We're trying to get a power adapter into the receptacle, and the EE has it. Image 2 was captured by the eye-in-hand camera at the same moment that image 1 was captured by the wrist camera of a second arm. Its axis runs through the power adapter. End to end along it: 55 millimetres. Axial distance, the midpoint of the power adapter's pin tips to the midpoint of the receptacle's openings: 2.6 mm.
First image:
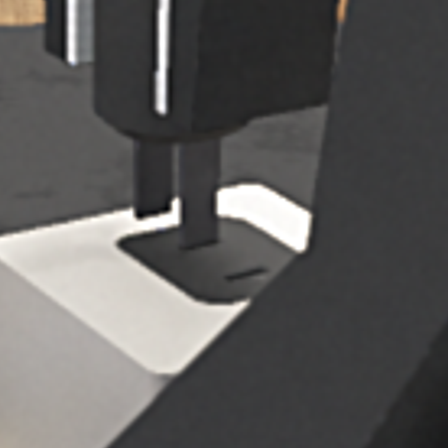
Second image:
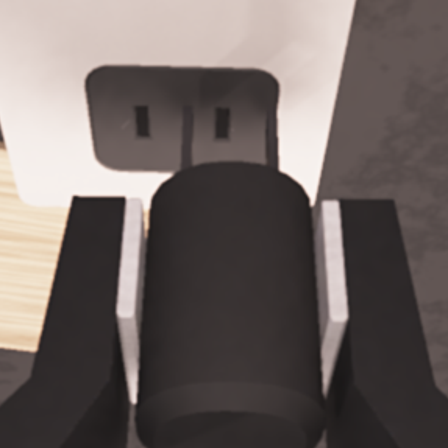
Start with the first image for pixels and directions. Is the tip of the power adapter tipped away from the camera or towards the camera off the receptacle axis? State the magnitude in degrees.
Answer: away, 0.2°
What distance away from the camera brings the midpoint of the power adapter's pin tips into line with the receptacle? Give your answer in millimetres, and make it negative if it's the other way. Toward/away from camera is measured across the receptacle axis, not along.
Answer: -4.1
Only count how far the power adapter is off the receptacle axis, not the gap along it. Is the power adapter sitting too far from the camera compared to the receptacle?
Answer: Yes
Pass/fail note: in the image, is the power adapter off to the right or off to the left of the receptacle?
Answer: Off to the left
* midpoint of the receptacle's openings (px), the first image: (222, 257)
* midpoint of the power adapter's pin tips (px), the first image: (175, 230)
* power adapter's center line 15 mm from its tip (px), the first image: (176, 138)
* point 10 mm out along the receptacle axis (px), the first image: (225, 196)
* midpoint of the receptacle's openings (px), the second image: (182, 124)
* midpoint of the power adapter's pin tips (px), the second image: (229, 119)
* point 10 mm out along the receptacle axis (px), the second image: (179, 171)
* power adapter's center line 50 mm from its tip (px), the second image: (229, 413)
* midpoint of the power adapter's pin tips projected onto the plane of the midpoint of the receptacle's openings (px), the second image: (229, 107)
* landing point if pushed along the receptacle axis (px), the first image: (174, 246)
